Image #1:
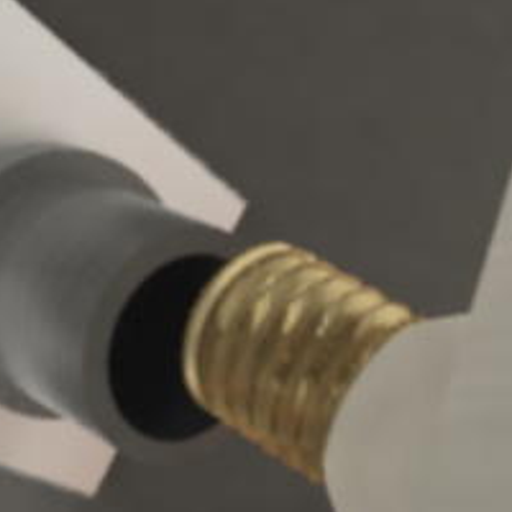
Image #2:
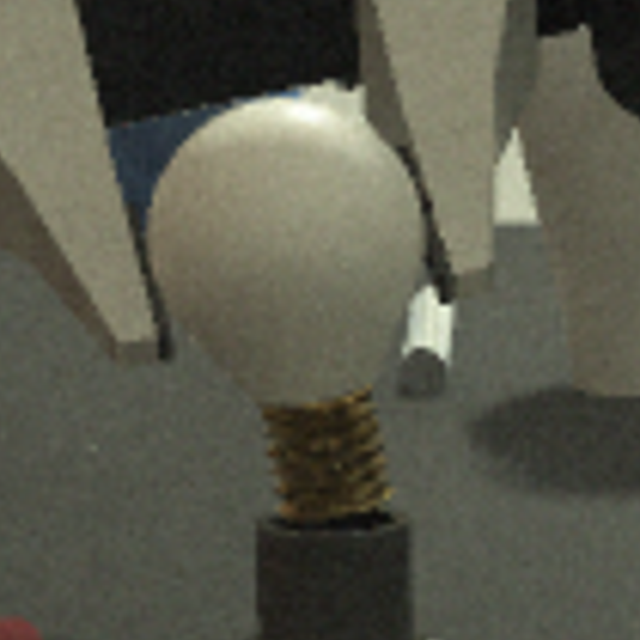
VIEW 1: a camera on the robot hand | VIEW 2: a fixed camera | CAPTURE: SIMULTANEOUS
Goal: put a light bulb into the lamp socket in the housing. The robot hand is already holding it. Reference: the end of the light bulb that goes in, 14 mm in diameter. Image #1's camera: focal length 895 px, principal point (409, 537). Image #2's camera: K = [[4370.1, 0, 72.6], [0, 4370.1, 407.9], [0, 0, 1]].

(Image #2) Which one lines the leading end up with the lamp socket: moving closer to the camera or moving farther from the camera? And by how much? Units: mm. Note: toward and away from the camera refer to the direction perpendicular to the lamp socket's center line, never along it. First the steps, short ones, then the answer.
Image #2: leading end at (336, 506), lamp socket at (333, 520)
Image #1: leading end at (248, 327), lamp socket at (191, 351)
Let g be the gap along the axis, d the offset away from image #2's camera, and s the offset to the right in image #2
s ≈ 0.5 mm
In image #2 it looks 1.6 mm out along the axis: 0.98 g + 0.21 d = 1.6
In image #1 it looks -3.5 mm across the axis (down is positive): 0.83 d - 0.56 s = -3.5
Solving: g = 2.5 mm, d = -3.9 mm
So: Farther, 3.9 mm
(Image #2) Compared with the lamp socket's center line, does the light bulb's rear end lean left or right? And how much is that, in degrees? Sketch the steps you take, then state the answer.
Leading end at (336, 506)
30 mm back along its center line: (289, 256)
If it were straight, that would be at (330, 252)
The difference has a component of 41.5 px left
At about 8.67 px/mm, that's 41.5 / 8.67 = 4.8 mm
Its rear end leans asin(4.8 / 30) = 9° that way, so its leading end points right
So: Left, 9°
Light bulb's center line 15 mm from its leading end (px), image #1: (403, 422)
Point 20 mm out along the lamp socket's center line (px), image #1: (392, 452)
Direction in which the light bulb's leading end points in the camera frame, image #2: [0.19, 0.97, 0.17]
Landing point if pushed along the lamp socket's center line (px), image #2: (337, 526)
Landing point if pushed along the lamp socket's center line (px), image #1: (226, 318)
